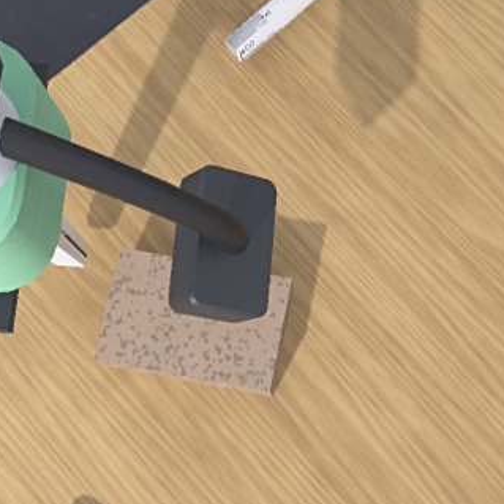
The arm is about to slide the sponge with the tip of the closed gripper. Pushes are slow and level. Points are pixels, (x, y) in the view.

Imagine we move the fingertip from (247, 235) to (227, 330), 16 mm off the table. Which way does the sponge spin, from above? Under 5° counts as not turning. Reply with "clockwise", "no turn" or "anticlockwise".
clockwise
